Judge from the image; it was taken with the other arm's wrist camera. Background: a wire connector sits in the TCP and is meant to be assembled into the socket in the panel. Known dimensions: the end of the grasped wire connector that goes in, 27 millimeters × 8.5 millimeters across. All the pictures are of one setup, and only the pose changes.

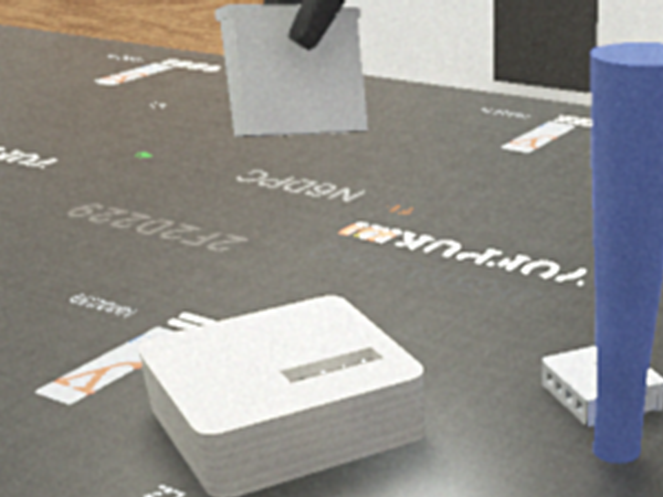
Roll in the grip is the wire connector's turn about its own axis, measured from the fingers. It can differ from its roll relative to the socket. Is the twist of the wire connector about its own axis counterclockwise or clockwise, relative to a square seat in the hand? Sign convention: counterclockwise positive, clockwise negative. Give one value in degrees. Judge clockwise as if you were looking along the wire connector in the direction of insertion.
-1

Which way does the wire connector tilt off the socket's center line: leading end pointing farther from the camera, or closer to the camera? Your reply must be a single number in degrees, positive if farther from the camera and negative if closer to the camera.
-16

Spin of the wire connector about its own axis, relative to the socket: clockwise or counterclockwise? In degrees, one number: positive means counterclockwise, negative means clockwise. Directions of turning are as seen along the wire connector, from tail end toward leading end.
1

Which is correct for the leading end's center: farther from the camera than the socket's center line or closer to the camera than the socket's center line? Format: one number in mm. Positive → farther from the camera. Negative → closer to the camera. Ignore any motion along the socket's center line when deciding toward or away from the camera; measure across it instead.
-20.1

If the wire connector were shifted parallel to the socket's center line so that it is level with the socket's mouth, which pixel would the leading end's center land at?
[333, 401]

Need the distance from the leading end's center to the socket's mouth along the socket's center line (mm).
65.2

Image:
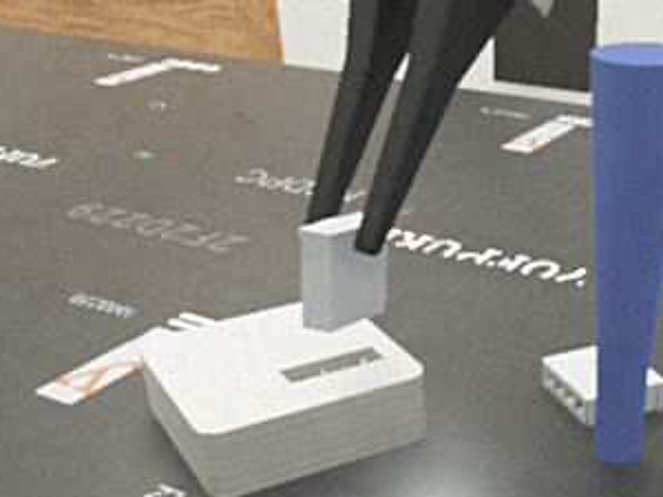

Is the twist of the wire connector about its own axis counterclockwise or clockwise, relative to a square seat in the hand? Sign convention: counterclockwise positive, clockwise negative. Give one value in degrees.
13

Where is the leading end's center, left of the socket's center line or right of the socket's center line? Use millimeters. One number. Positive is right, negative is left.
4.5

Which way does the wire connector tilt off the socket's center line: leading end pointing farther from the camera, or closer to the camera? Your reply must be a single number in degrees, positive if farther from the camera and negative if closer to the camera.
-9

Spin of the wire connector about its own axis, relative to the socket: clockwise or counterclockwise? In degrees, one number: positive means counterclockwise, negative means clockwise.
35

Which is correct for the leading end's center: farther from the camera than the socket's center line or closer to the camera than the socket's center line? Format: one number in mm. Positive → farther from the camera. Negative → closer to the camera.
-2.8

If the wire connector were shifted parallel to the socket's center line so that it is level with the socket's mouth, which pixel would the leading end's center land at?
[349, 367]

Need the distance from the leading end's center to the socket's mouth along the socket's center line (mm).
13.9

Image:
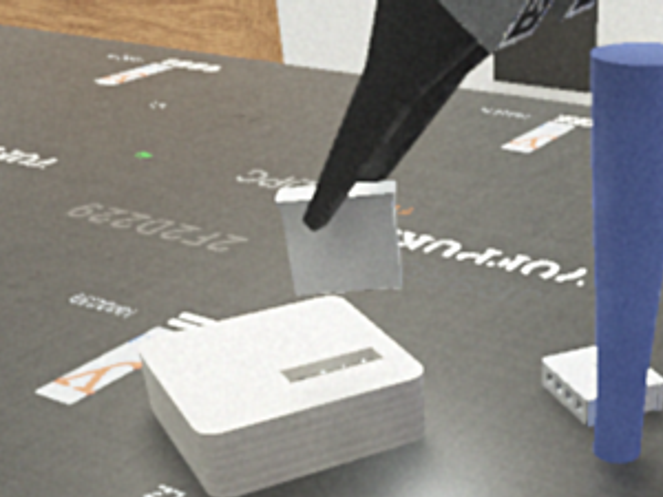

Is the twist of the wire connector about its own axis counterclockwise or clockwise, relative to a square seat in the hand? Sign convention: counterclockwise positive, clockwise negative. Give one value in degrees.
30

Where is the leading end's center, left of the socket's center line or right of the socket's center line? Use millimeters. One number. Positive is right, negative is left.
6.8

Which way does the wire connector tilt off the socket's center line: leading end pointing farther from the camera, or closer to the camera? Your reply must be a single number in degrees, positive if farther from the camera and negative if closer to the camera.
-2

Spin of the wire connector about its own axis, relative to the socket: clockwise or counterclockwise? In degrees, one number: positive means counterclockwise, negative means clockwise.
-28

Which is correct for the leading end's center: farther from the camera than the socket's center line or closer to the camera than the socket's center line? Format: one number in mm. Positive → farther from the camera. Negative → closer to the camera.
1.1

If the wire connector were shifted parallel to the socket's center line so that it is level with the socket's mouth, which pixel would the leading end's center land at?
[357, 360]

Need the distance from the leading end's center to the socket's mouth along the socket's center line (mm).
21.3
